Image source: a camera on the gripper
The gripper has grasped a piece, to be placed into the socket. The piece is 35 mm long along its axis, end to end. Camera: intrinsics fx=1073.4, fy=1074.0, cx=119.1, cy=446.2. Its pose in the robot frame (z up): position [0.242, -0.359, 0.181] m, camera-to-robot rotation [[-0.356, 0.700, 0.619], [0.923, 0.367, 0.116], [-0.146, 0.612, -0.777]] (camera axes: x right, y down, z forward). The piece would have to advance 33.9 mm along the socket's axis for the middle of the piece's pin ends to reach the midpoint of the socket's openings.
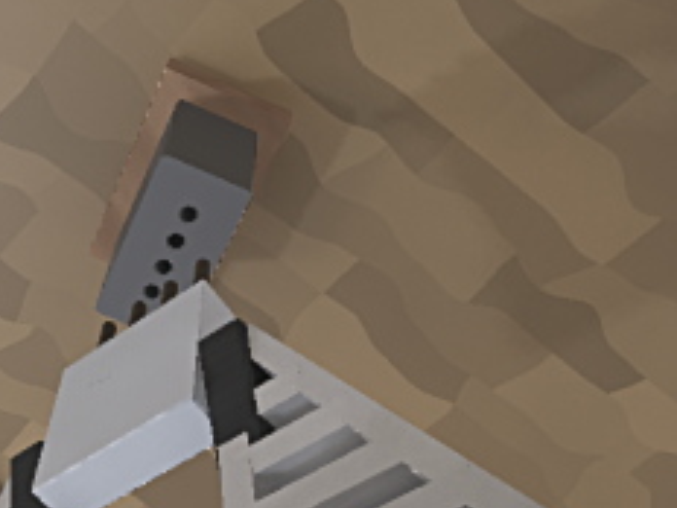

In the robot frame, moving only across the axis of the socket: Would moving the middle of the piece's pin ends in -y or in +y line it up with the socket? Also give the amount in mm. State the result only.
+y, 3 mm

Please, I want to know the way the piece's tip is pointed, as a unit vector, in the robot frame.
[0.03, -0.03, -1.00]

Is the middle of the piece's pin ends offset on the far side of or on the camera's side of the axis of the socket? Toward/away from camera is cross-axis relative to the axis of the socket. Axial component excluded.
camera's side

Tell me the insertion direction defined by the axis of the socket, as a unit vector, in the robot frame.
[0.00, 0.00, -1.00]

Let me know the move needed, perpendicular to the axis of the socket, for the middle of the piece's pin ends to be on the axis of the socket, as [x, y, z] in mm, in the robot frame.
[11.7, 2.9, 0.0]

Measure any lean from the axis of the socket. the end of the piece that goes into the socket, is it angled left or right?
left

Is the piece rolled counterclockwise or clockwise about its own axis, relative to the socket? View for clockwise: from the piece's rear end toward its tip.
clockwise

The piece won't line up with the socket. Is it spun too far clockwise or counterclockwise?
It's spun 29.4° too far clockwise.
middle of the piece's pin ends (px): (155, 297)
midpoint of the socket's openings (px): (169, 255)
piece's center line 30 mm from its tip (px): (131, 437)
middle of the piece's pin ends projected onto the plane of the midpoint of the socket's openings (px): (181, 185)
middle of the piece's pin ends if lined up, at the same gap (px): (142, 374)
